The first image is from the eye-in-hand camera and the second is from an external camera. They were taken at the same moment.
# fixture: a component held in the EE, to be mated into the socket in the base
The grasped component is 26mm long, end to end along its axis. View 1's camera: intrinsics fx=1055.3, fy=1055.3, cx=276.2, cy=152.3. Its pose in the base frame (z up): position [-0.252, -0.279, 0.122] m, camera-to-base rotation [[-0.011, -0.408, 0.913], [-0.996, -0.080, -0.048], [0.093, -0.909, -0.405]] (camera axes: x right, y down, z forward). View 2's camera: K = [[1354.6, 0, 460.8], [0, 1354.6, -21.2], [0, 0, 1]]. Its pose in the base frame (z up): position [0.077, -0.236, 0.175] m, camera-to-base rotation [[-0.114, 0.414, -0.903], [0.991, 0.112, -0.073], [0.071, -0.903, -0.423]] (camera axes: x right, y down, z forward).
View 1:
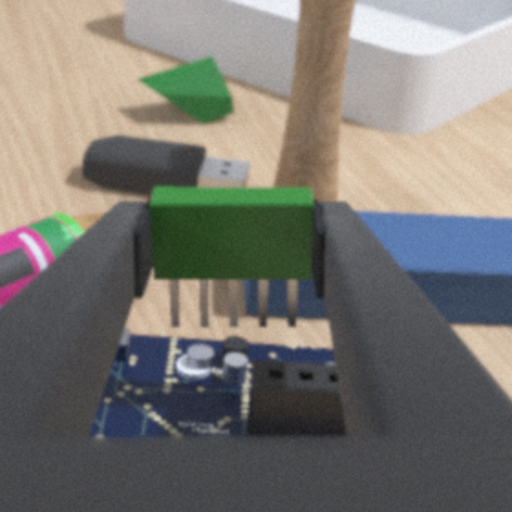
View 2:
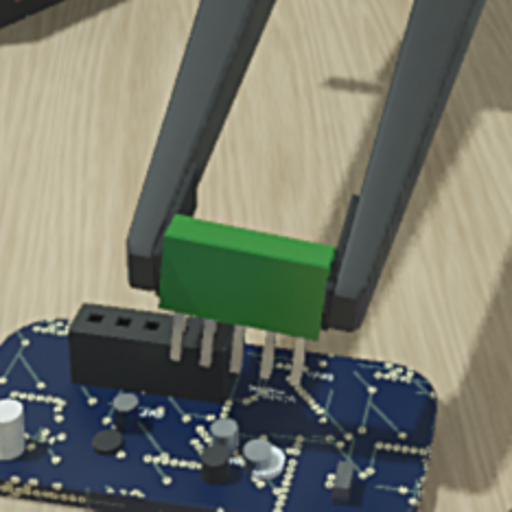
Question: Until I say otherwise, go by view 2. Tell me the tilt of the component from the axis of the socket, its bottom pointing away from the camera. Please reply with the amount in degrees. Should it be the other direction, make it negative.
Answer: -0.5

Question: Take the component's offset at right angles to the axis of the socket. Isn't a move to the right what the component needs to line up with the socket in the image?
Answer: No

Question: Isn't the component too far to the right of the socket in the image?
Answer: Yes

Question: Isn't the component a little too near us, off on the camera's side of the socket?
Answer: Yes

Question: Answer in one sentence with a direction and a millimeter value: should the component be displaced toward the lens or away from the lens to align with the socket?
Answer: It should be displaced 15.1 mm away from the lens.

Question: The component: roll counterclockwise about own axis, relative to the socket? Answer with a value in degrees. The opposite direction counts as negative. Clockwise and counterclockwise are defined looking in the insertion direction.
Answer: +0.1

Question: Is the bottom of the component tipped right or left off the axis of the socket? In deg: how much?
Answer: Left, 5.4 degrees

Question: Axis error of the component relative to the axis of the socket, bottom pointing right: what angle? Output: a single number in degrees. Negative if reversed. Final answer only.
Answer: -5.4
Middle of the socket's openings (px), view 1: (336, 377)
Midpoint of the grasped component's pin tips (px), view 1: (233, 325)
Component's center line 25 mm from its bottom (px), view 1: (232, 199)
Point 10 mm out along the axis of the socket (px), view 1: (343, 327)
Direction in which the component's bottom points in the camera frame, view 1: [-0.01, 0.90, 0.44]
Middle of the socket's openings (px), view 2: (152, 324)
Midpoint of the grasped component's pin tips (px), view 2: (235, 369)
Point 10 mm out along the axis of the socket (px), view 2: (151, 278)
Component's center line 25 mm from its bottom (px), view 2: (250, 244)
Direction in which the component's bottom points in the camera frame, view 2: [-0.16, 0.90, 0.39]
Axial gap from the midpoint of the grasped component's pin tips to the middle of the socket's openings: 2.0 mm
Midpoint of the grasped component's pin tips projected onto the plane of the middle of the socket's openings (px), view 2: (235, 378)
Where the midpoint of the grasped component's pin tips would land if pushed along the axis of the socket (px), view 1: (233, 334)

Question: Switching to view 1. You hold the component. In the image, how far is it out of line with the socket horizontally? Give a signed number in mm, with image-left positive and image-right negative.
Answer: +18.4 mm

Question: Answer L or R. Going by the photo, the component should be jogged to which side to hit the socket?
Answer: R

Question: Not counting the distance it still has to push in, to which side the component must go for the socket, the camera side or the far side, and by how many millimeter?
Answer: To the camera side, 8.8 mm.

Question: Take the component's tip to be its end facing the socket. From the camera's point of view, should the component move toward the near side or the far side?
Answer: Toward the near side.
